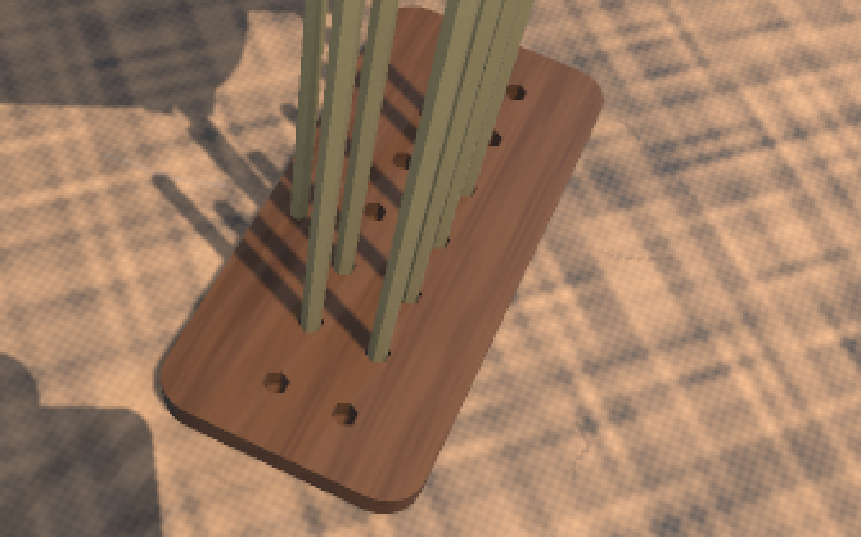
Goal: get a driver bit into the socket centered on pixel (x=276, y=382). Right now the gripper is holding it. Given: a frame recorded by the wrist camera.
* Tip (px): (298, 212)
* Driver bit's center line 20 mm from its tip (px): (306, 116)
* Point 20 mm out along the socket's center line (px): (281, 306)
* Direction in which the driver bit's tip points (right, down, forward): [-0.08, 0.46, 0.88]
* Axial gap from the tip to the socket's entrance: 0.2 mm
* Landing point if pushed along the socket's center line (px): (298, 213)

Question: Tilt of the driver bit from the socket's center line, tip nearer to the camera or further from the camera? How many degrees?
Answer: Nearer, 2.2 degrees

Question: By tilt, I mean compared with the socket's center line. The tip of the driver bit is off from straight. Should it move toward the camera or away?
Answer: away

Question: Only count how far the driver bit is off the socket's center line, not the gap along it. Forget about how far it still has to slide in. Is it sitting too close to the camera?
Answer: No

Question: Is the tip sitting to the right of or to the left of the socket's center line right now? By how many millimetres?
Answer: Right, 1.3 mm

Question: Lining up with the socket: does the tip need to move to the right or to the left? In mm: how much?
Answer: Left, 1.3 mm

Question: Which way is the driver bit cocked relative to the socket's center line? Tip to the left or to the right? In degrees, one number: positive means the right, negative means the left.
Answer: 0.0
